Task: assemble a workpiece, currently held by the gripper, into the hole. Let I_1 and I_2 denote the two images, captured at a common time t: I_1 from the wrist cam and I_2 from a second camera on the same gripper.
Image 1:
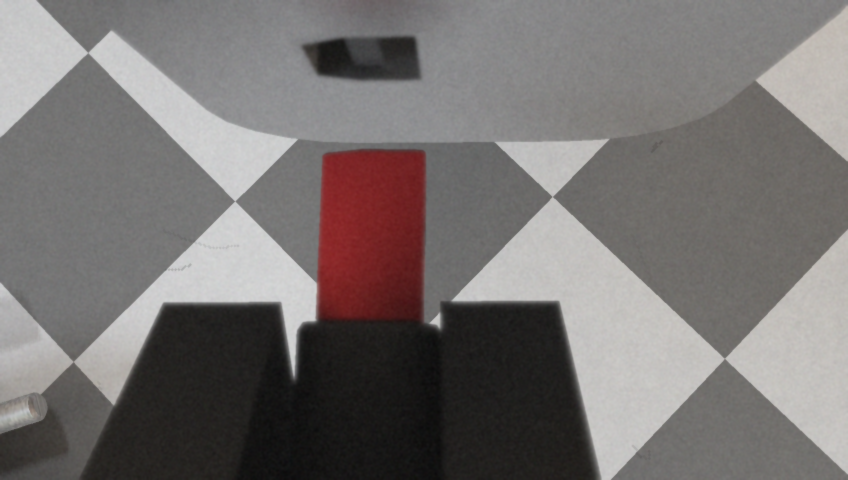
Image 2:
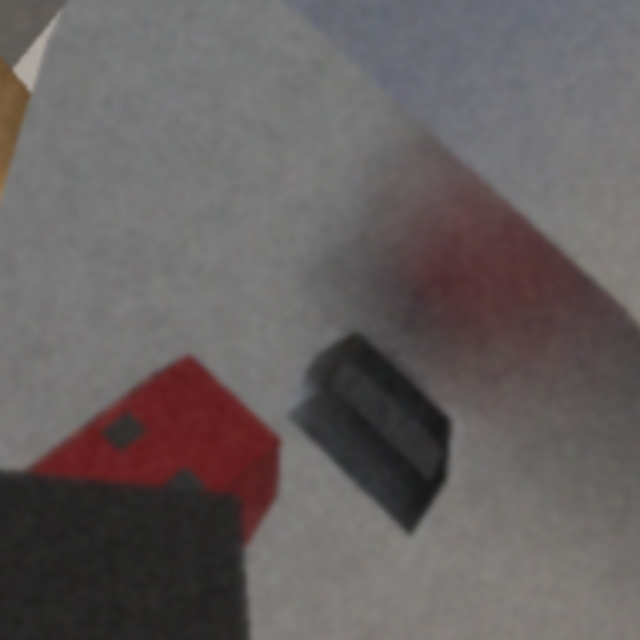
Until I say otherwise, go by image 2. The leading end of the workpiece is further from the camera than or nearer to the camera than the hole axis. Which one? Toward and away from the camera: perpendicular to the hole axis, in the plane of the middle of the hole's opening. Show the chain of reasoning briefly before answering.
Image 2: tip at (212,440), hole at (375,426)
Image 1: tip at (377,163), hole at (363,59)
Let g be the gap along the axis, d the offset away from image 2's camera, and s the offset downward in image 2
s ≈ -3.7 mm
In image 2 it looks 6.1 mm out along the axis: 0.78 g + 0.62 d + 0.01 s = 6.1
In image 1 it looks 1.1 mm across the axis (right is positive): 0.98 d + 0.17 s = 1.1
Solving: g = 6.5 mm, d = 1.8 mm
Answer: Further
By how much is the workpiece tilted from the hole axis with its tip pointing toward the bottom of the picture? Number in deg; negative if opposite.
-3
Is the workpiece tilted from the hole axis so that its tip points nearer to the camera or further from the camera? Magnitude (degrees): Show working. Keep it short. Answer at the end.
If it were straight, the workpiece would be seen about 55° from end-on
It's seen about 53° from end-on
Its back end leans 55 - 53 = 2° nearer to the camera, so its tip points further from the camera
Answer: Further, 2 degrees
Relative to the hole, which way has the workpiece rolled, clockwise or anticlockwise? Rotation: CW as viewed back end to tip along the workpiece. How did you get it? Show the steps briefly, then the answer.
Across its tip, its midline runs from (149,381) to (276,501)
Matched to the hole, that would run from (148,383) to (277,499)
So it's rolled about 2° clockwise
Answer: Clockwise
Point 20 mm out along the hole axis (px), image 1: (359,348)
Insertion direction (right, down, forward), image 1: [0.00, -0.99, 0.11]
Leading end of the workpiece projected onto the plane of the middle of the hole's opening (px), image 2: (309,373)
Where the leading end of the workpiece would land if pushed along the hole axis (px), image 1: (378,79)
